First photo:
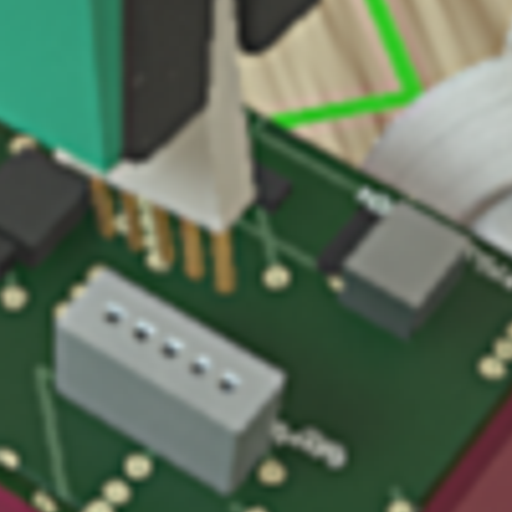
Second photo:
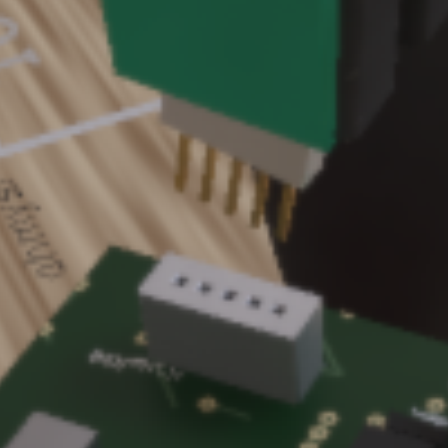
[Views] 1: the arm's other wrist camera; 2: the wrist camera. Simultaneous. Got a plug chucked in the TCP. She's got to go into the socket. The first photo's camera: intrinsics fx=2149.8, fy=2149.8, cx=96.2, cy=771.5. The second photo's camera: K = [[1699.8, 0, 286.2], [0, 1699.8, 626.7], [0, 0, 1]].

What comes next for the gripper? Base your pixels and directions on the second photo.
Swing the plug's back end 10° left and 5° to the far side, pivoting on its tip. Roll it 2° counterclockwise, as seen from its back end. Shift the plug 1 mm left. Then push it straight in.
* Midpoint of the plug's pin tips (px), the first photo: (166, 259)
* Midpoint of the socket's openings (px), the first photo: (169, 349)
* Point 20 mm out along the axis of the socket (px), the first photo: (187, 163)
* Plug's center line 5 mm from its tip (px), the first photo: (158, 206)
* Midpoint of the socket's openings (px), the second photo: (229, 294)
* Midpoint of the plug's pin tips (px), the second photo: (230, 212)
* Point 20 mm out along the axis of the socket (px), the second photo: (212, 109)
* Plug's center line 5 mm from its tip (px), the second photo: (236, 168)
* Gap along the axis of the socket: 10 mm
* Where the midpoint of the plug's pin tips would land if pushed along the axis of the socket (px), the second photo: (237, 297)
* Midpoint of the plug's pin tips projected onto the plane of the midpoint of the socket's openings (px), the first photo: (159, 343)

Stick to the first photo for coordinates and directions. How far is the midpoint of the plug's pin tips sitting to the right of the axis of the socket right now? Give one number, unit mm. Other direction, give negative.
-1

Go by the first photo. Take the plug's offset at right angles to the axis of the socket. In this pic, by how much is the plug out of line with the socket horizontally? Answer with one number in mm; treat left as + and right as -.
+1 mm

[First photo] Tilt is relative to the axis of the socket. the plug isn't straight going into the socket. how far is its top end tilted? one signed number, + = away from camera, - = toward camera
+5°
